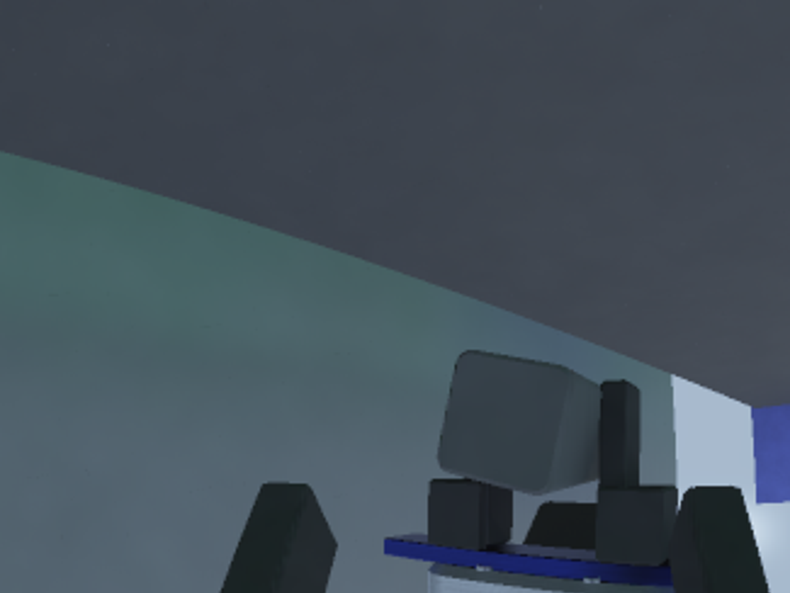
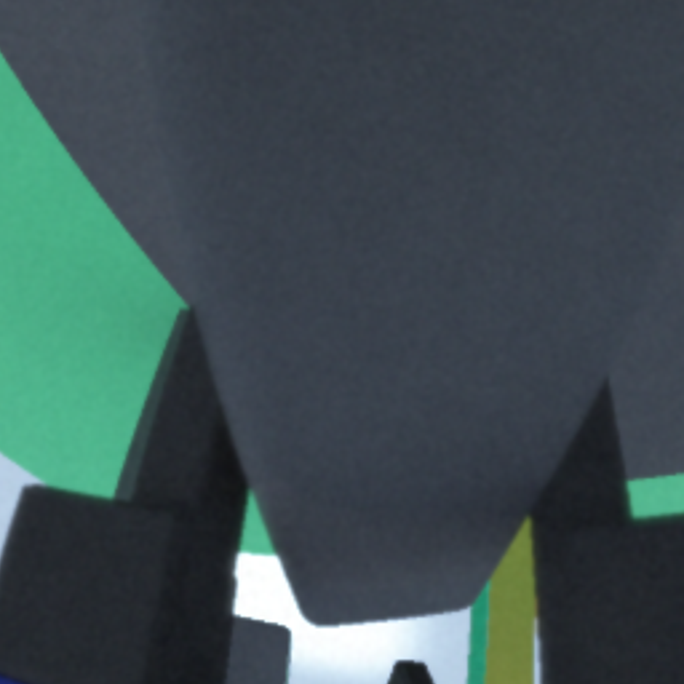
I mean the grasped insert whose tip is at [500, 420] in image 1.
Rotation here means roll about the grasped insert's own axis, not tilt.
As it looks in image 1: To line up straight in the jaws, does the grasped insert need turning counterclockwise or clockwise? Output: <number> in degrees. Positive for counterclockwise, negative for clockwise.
12

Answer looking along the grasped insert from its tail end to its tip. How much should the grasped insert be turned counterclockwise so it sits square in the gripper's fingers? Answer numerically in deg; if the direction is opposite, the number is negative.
-12

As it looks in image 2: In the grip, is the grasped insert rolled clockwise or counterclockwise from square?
Counterclockwise

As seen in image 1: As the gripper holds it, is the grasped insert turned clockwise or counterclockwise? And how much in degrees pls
12 degrees clockwise
